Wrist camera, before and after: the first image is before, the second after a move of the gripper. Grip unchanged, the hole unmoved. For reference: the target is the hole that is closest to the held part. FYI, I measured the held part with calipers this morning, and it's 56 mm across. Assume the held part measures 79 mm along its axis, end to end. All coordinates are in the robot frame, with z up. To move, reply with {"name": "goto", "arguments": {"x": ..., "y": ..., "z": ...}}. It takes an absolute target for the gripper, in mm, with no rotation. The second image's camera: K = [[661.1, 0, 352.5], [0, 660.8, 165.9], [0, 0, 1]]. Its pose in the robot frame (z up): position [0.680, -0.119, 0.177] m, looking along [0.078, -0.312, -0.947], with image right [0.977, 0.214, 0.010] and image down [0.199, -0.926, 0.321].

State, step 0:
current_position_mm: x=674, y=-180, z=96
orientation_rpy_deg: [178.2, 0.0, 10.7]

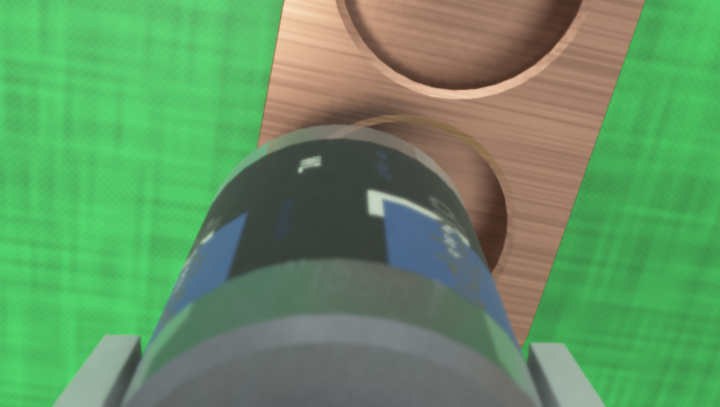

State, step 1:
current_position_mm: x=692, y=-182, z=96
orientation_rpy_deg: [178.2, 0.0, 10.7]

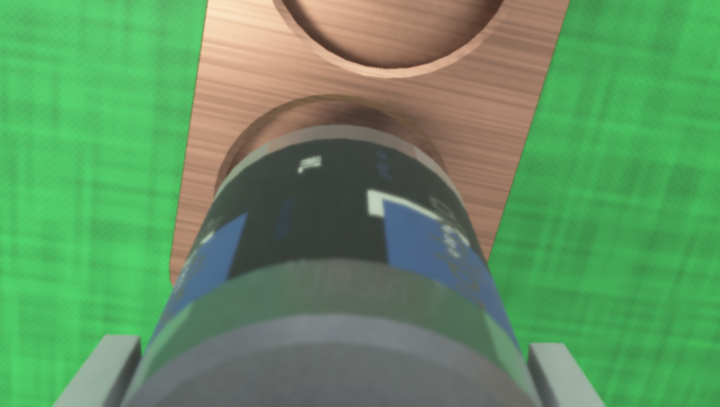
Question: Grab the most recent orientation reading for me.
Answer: [178.2, 0.0, 10.7]
